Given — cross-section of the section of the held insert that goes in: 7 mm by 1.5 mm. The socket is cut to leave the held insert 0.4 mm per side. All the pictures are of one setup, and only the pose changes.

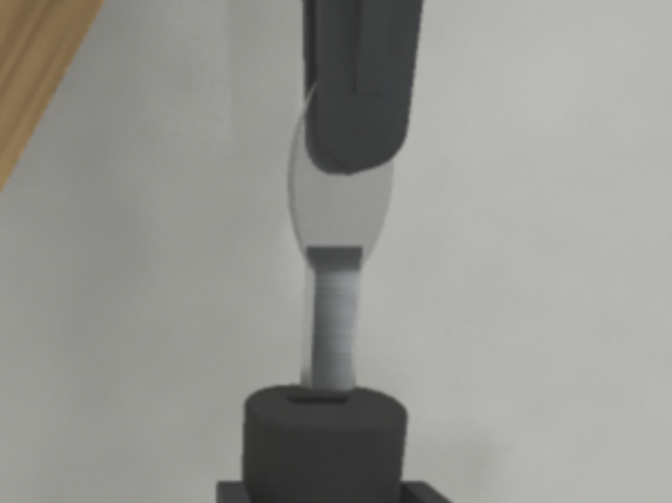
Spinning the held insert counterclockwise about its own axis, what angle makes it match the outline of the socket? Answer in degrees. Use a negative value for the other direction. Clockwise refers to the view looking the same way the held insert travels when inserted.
0
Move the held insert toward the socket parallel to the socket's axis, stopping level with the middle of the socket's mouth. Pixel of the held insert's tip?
[327, 403]

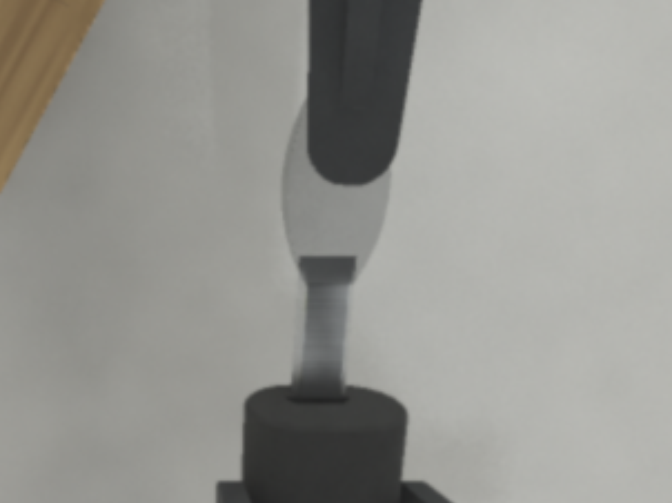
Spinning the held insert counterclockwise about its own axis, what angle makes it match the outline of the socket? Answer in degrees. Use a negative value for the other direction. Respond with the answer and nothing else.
0
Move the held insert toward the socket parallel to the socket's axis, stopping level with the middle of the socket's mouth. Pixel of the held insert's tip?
[318, 399]

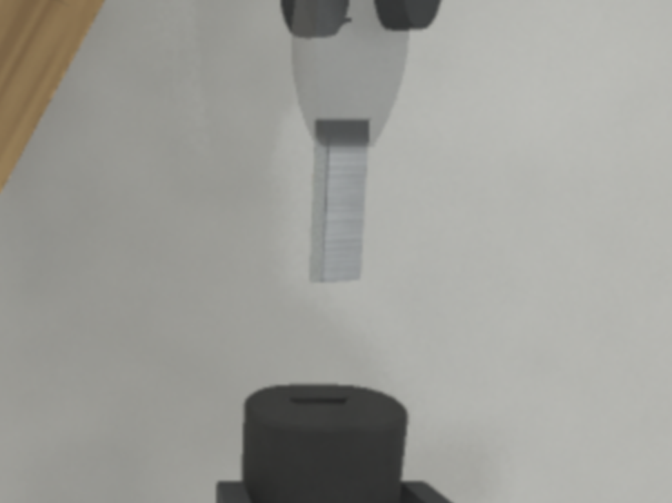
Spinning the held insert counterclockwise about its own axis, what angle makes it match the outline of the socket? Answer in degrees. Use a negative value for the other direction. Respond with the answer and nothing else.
-22
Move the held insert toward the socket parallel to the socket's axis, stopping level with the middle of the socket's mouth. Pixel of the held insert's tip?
[328, 414]

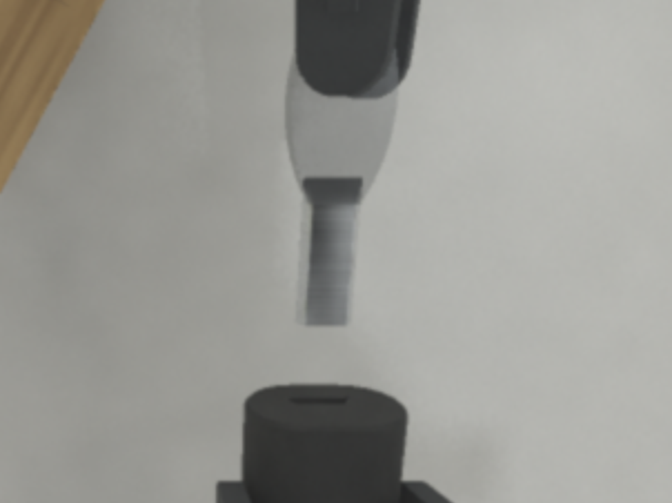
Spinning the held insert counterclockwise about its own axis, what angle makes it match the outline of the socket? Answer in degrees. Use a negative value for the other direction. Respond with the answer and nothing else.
0
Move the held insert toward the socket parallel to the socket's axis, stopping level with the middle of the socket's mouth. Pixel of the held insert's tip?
[319, 399]

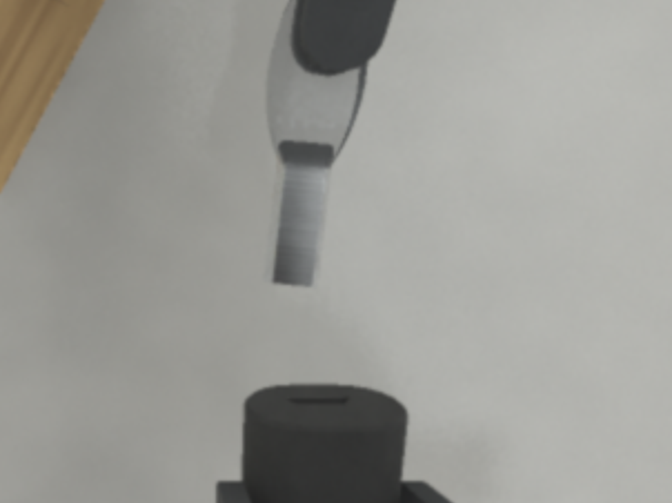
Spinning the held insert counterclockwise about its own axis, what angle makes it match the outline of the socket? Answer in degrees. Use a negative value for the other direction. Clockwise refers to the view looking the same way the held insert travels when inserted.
3
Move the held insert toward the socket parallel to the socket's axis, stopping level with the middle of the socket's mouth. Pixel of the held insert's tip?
[285, 389]

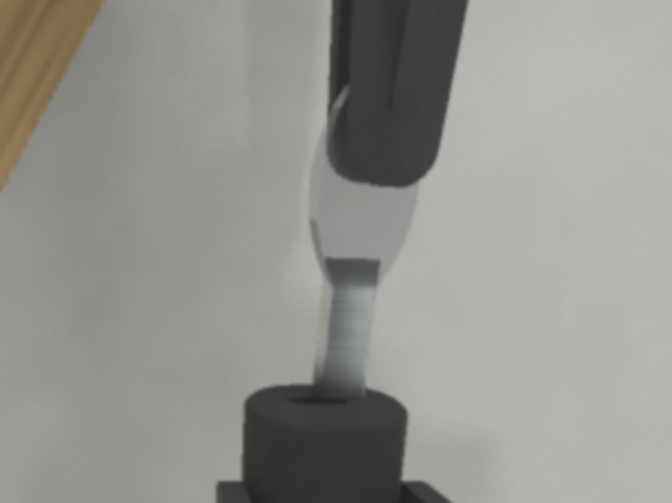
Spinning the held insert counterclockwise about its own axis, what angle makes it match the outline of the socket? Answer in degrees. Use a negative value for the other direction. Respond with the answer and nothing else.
-4
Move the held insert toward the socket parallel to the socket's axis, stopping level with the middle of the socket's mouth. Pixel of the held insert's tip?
[339, 400]
